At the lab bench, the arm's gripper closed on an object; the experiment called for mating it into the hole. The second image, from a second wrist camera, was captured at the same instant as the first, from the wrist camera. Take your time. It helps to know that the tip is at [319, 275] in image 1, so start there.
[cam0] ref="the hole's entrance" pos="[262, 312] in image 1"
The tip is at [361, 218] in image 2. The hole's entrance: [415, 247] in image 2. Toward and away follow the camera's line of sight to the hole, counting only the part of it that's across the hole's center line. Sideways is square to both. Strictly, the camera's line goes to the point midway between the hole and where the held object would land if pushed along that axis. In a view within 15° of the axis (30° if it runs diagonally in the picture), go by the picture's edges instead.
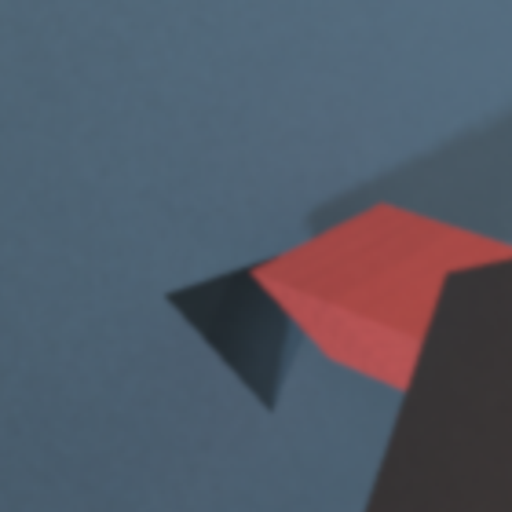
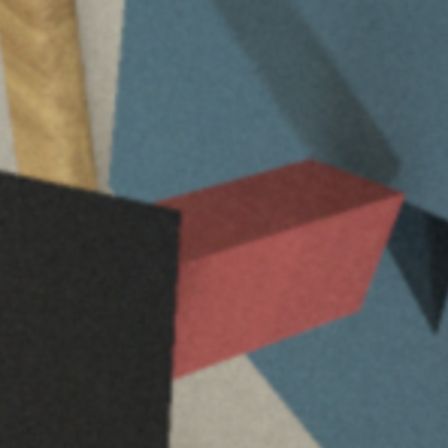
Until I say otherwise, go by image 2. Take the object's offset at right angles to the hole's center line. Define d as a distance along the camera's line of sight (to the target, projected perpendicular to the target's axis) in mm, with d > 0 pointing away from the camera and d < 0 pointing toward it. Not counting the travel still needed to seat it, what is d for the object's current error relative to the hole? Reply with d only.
1.9
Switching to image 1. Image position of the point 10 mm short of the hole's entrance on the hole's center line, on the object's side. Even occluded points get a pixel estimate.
[298, 337]
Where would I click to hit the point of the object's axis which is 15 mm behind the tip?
[413, 312]
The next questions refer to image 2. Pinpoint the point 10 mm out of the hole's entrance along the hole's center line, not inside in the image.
[345, 301]
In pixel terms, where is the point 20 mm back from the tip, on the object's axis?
[203, 269]
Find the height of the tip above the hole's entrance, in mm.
2.5 mm
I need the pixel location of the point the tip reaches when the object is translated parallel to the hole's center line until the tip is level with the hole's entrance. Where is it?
[378, 206]
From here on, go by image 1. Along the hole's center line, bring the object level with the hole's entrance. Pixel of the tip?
[310, 270]
